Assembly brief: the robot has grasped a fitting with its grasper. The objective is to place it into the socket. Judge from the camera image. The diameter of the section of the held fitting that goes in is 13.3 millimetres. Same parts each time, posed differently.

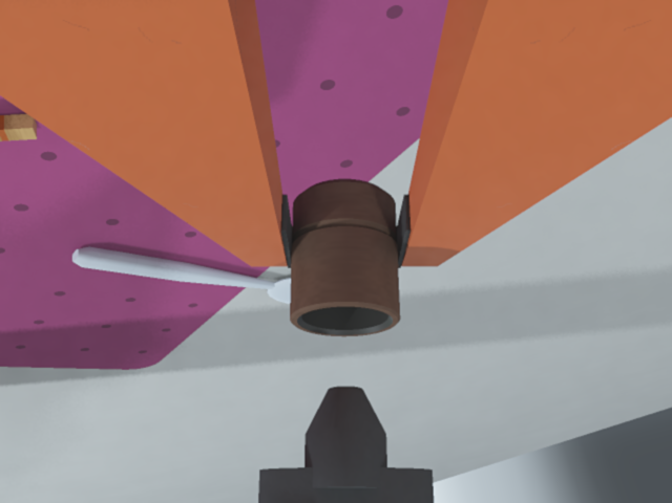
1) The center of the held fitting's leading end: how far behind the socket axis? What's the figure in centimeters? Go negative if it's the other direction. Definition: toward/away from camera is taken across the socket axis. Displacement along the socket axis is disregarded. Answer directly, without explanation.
0.00
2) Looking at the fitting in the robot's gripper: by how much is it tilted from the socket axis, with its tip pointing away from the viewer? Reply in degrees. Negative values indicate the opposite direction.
0
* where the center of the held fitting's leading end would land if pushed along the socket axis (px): [344, 321]
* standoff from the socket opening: 1.19 cm

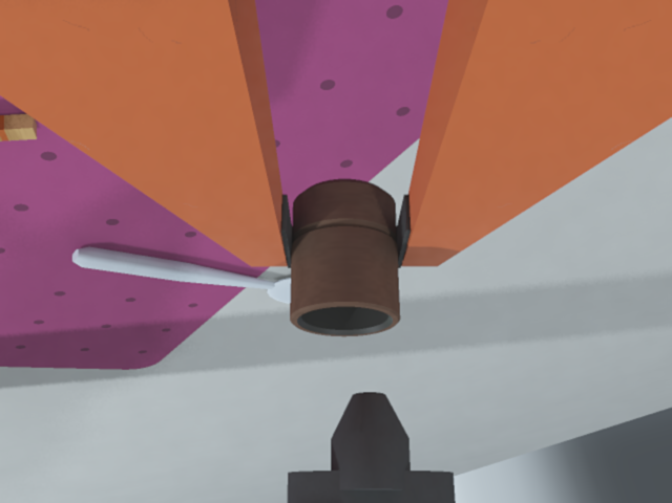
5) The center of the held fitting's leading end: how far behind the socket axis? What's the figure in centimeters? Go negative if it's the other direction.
0.51
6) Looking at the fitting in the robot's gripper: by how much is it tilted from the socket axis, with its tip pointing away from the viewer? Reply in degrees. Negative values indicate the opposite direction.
0
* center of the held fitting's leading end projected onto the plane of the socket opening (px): [367, 330]
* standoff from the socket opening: 1.18 cm
